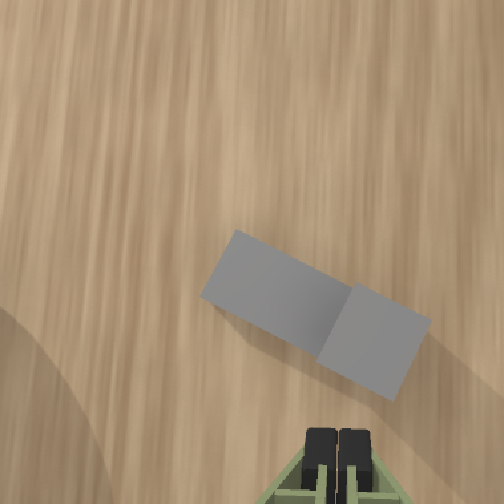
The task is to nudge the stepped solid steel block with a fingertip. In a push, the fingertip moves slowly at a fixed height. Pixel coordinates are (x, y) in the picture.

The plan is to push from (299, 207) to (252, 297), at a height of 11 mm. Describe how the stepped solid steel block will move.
It slides, and turns counterclockwise by about 30° (seen from above).
